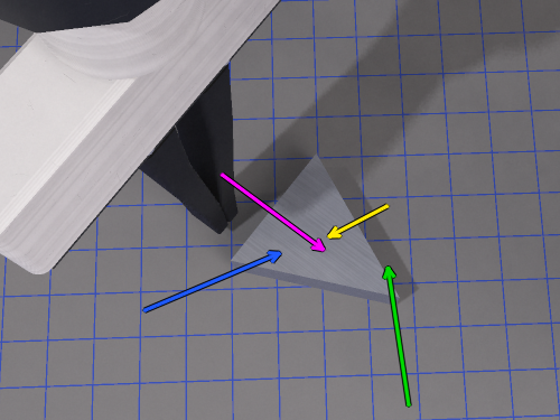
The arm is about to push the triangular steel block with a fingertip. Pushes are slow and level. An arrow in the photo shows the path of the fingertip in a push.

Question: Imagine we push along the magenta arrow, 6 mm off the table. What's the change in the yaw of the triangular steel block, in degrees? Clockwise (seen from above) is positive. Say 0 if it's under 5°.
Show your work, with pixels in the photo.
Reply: The push goes from (222, 174) to (322, 249).
In the photo, it goes mostly right.
The center of mass is at (315, 241).
The push's line passes through the center of mass.
Pushing right, through the center of mass, slides it with almost no turn.
Answer: 0
